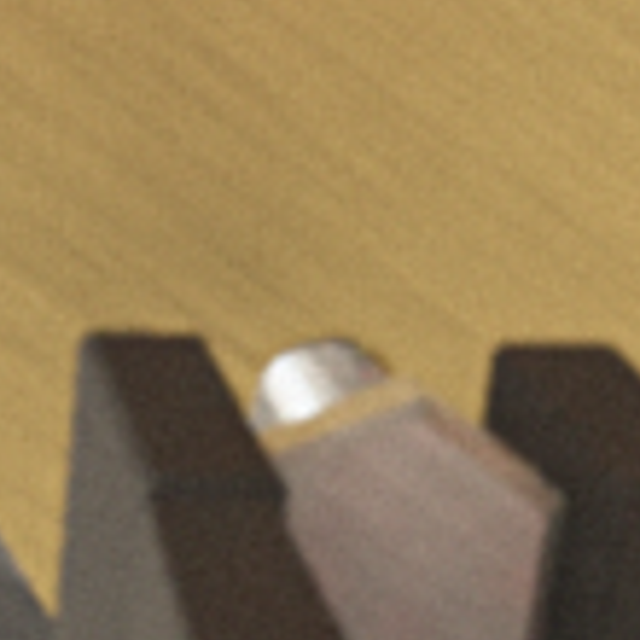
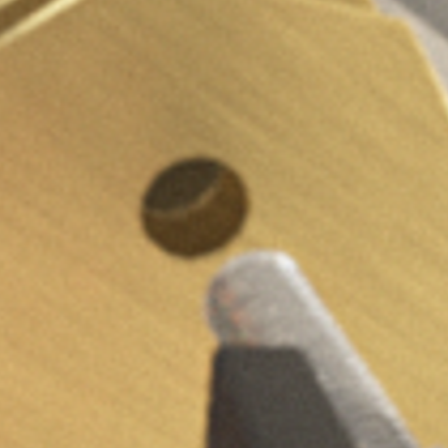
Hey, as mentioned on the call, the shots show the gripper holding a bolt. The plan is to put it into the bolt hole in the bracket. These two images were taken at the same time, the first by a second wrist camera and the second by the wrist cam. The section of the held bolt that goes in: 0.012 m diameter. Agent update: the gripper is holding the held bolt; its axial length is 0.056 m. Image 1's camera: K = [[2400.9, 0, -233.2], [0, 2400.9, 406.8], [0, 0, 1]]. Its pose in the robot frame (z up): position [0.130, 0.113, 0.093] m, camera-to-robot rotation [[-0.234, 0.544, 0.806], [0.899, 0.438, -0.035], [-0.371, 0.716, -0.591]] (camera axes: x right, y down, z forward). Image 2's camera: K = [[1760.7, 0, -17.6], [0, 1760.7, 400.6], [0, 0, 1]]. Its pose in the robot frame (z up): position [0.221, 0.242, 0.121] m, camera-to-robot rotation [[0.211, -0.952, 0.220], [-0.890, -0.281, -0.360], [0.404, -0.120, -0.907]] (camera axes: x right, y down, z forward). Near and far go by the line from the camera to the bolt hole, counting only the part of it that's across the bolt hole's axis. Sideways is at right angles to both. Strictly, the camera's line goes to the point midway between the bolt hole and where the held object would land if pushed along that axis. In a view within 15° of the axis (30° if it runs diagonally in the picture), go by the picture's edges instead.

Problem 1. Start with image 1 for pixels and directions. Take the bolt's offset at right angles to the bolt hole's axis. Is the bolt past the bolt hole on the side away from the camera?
No
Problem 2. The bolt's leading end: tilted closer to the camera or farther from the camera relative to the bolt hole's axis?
farther
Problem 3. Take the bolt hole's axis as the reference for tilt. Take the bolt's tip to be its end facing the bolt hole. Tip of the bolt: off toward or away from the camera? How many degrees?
Away, 11°
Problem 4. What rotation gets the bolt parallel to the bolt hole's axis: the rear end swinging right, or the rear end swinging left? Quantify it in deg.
right, 1 deg
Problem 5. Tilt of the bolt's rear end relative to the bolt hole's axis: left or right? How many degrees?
left, 1 deg
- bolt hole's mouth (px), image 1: [329, 408]
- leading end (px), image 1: [324, 411]
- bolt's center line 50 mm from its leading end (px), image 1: [386, 549]
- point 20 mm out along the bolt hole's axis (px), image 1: [377, 485]
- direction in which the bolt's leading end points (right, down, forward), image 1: [0.15, -0.17, 0.97]
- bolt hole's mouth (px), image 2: [195, 210]
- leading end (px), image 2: [251, 296]
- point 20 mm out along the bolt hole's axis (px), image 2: [227, 270]
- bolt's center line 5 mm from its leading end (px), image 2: [265, 318]
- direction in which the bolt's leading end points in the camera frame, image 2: [-0.19, -0.54, 0.82]
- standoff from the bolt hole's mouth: 15.5 mm
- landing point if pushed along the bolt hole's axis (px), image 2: [224, 248]
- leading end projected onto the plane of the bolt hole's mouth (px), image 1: [290, 356]
